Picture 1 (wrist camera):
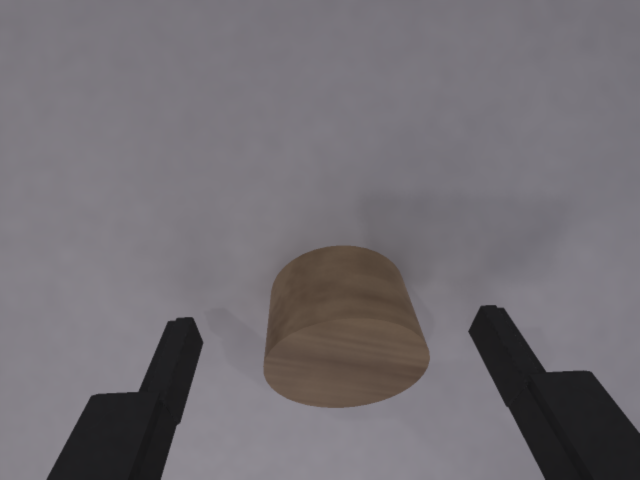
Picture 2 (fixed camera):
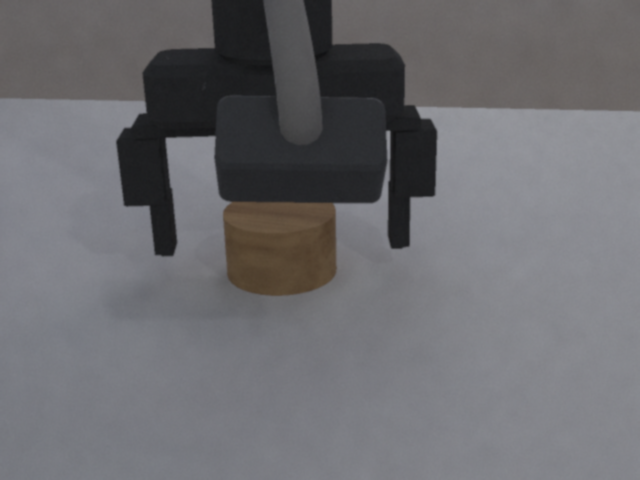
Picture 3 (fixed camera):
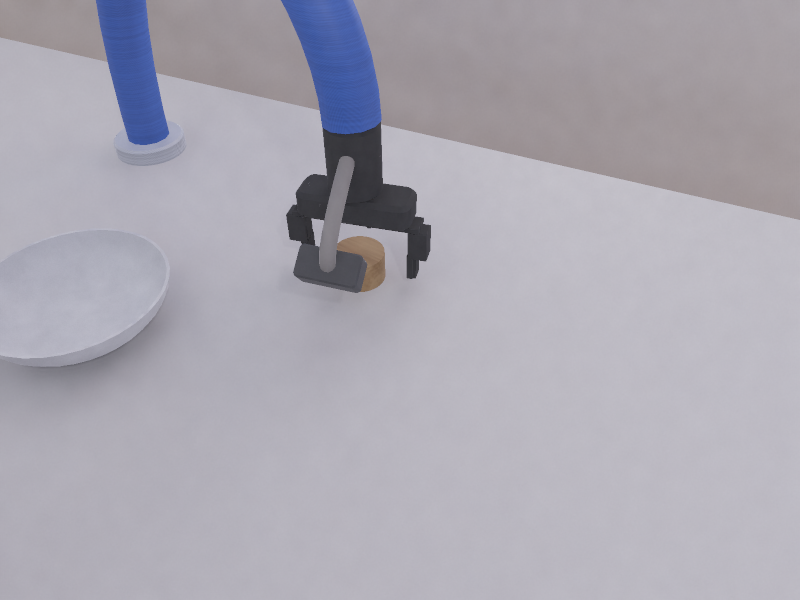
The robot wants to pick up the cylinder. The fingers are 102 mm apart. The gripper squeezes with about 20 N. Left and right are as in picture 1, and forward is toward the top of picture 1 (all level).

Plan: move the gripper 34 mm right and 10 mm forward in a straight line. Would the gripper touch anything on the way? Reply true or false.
true
